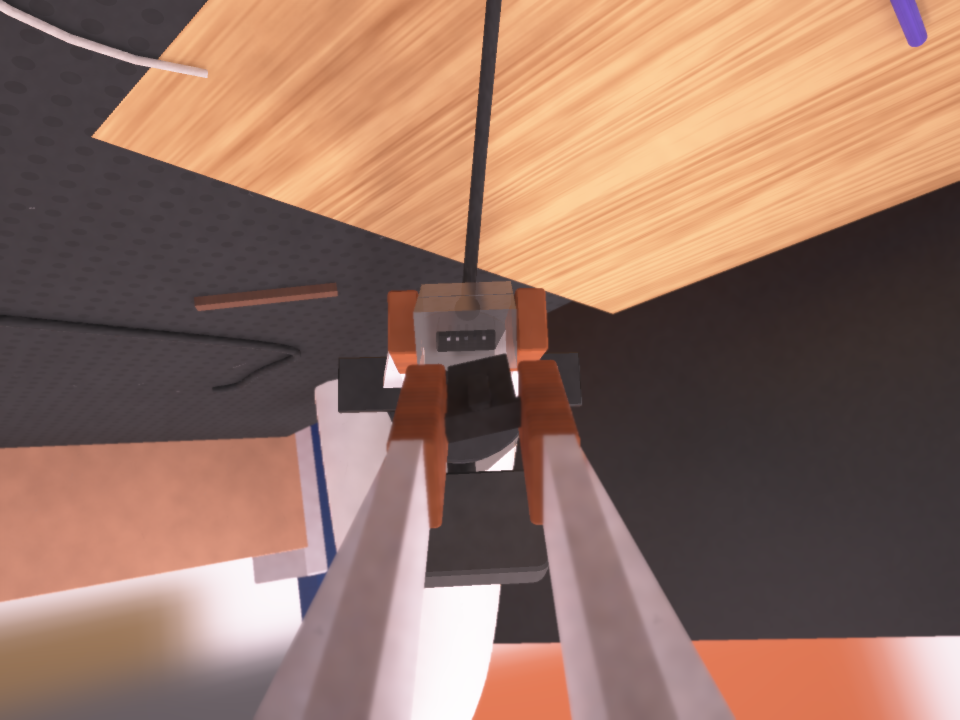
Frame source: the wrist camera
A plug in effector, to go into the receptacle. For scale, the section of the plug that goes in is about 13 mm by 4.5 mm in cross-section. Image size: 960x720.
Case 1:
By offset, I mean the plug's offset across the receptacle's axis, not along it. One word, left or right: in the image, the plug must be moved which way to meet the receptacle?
left
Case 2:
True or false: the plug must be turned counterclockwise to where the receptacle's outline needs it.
False
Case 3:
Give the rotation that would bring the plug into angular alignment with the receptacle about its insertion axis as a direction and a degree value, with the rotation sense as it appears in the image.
clockwise 10.8 deg
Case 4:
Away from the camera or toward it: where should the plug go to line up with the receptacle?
Toward it
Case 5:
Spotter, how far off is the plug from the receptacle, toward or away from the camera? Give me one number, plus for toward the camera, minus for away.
-3.6 mm
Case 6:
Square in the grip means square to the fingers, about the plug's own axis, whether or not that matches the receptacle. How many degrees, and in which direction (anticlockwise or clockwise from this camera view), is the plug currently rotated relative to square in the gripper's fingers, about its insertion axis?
10.8°, anticlockwise
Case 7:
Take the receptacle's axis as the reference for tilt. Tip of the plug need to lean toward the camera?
Yes
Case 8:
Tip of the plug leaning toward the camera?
No
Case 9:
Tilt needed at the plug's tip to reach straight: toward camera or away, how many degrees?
Toward, 1.8°
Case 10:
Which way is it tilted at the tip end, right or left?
left
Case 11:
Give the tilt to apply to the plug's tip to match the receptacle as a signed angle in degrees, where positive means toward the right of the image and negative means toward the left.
+1.8°
